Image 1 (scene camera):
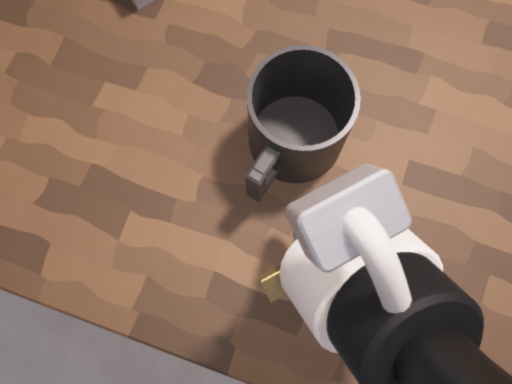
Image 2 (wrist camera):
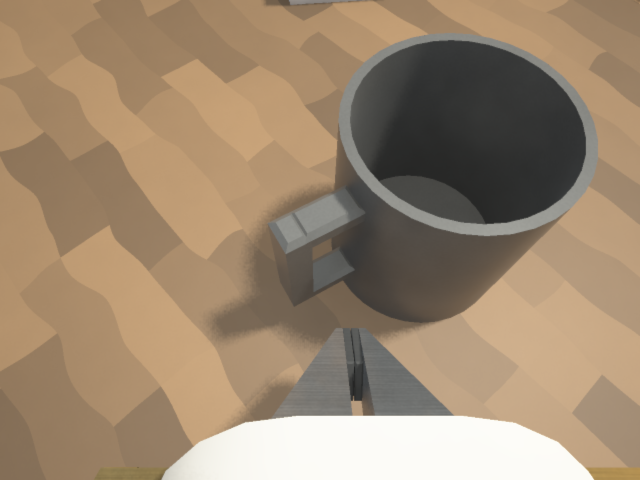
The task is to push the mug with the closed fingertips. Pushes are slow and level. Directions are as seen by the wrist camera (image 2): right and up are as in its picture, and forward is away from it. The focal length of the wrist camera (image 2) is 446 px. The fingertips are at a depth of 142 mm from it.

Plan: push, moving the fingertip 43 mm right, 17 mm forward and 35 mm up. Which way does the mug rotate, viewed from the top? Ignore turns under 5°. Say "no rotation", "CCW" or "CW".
CCW
